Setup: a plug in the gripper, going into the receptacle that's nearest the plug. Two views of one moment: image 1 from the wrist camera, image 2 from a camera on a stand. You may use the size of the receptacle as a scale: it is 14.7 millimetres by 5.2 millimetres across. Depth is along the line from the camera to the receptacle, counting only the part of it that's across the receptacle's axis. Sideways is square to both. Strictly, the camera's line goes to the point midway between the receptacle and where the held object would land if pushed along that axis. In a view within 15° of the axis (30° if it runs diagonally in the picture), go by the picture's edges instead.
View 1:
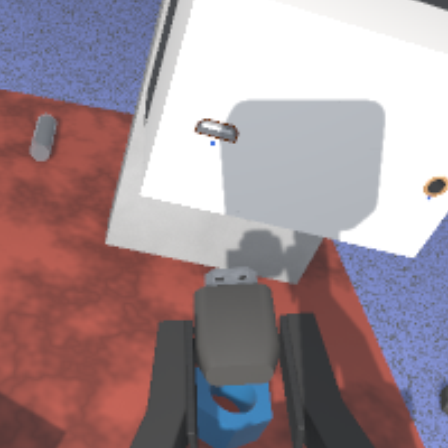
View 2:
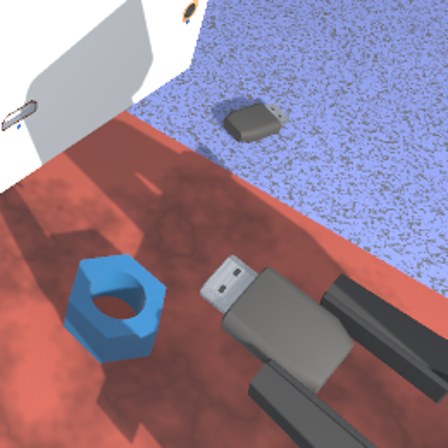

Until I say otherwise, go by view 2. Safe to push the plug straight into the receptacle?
No. Roll the plug 20° clockwise, as seen from its tail end. Then push it straight in.
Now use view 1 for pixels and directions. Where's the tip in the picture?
x=230, y=273
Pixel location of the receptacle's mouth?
x=217, y=129
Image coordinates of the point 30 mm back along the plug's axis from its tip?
x=237, y=358
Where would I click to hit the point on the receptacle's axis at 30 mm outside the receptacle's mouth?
x=221, y=176
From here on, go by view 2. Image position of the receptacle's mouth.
x=19, y=114
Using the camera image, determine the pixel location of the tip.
x=216, y=272
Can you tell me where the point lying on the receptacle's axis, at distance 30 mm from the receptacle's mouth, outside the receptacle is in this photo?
x=86, y=168
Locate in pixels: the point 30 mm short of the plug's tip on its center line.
x=316, y=353
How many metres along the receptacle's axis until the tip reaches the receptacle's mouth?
0.078 m
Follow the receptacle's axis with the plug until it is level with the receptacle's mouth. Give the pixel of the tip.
x=19, y=113
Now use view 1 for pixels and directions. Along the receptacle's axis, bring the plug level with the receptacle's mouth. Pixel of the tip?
x=217, y=129
